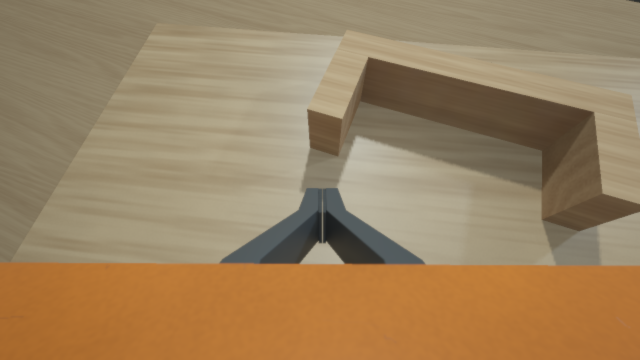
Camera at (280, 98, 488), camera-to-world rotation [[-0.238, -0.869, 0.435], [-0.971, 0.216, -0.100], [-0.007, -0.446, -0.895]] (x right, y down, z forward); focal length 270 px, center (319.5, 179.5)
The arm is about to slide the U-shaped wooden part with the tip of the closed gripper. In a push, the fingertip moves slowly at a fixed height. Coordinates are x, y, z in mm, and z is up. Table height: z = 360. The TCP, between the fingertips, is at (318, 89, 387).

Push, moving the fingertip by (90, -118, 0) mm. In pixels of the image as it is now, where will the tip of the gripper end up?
(479, 19)

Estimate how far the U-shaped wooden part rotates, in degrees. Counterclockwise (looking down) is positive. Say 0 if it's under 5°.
-43

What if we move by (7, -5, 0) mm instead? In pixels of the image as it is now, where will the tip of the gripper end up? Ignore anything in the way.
(329, 184)

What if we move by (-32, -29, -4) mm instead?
(418, 266)

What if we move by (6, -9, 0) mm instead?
(340, 185)

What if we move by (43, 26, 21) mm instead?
(231, 99)

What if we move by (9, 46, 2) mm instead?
(203, 207)
